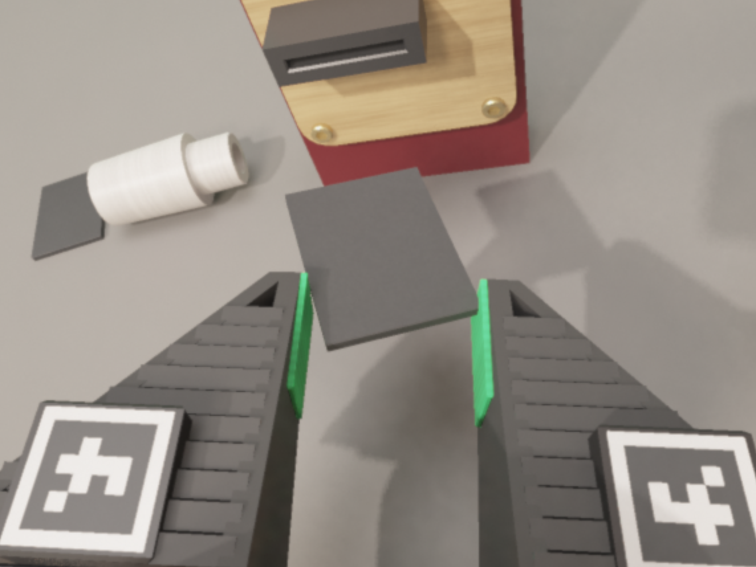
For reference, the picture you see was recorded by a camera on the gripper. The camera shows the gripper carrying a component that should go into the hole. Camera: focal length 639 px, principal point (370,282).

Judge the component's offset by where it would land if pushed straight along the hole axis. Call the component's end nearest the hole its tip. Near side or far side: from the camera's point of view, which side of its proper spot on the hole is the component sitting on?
Far side

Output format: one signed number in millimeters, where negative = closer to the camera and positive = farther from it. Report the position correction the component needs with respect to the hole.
-2.6

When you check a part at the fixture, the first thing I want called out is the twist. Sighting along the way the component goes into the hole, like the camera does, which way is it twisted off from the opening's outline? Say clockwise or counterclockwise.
clockwise

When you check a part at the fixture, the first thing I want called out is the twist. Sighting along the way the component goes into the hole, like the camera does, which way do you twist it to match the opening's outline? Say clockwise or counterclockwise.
counterclockwise

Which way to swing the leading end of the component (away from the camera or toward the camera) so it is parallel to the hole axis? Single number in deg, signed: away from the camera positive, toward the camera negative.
-7

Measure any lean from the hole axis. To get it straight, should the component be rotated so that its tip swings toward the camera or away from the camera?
Toward the camera

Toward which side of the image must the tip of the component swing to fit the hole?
Right

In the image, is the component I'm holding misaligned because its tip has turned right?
No
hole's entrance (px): (344,56)
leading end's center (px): (351,184)
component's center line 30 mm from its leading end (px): (402,318)
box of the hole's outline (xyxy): [285, 40, 405, 71]
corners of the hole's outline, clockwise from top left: (285,61), (403,40), (405,51), (289,71)
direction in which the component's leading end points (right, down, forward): [-0.27, -0.76, 0.59]
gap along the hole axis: 30.8 mm
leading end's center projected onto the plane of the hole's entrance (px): (361,69)
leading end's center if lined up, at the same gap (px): (331,171)
